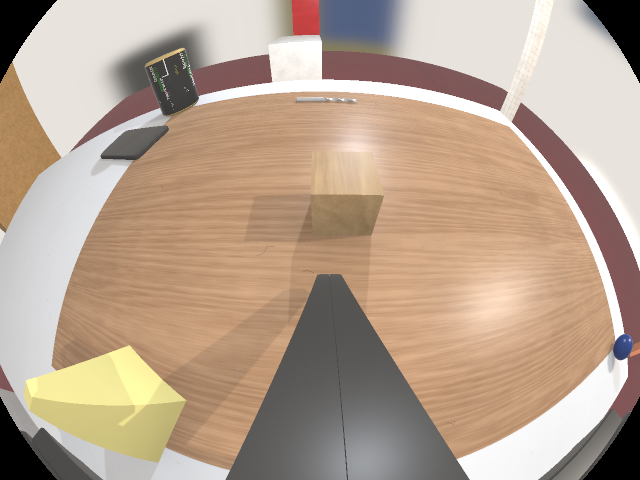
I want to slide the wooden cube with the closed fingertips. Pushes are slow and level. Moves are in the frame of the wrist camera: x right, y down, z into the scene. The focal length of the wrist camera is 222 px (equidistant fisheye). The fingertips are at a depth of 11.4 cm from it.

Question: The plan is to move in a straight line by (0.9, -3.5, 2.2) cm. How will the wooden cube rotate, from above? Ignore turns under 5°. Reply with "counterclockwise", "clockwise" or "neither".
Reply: neither

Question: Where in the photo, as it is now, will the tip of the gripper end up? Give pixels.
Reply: (343, 214)

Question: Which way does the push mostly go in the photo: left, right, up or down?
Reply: up

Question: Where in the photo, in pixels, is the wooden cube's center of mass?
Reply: (342, 193)
